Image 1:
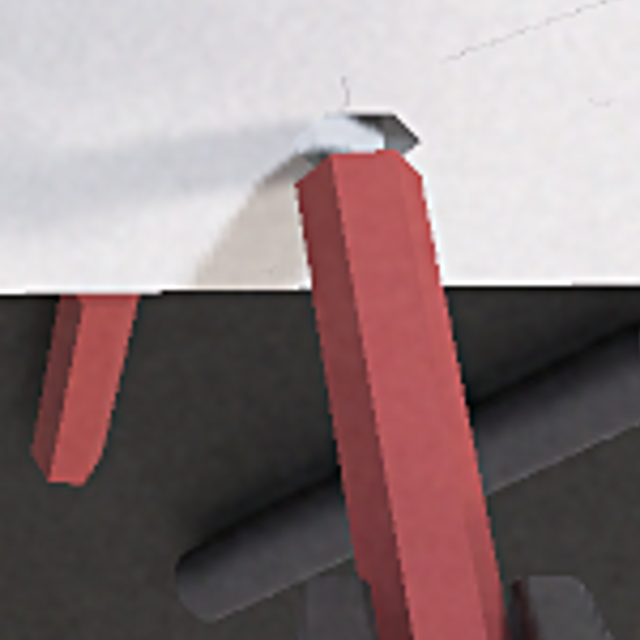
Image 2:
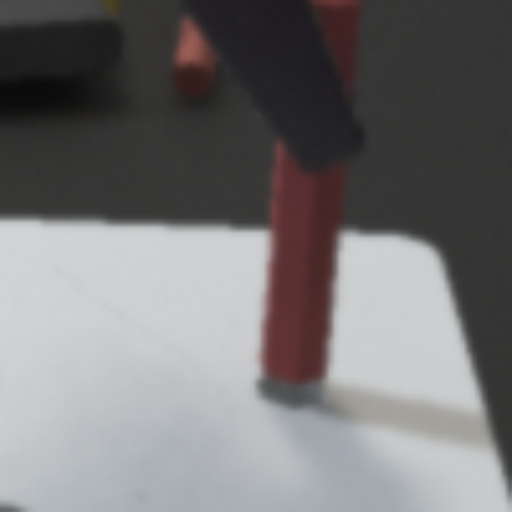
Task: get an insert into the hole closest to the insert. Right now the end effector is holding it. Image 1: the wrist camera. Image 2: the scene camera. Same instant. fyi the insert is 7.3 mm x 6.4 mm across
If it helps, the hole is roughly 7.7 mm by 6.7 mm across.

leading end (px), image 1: [358, 178]
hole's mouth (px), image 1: [355, 142]
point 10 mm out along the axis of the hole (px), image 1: [366, 298]
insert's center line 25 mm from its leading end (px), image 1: [432, 599]
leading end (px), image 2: [293, 369]
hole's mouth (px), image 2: [291, 390]
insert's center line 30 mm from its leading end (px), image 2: [317, 91]
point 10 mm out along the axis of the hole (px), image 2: [299, 303]
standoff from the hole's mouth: 2.4 mm
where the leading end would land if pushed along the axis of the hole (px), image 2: [291, 390]
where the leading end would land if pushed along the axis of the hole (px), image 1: [355, 142]

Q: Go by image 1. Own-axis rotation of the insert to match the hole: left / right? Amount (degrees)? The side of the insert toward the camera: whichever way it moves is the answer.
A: left, 2°
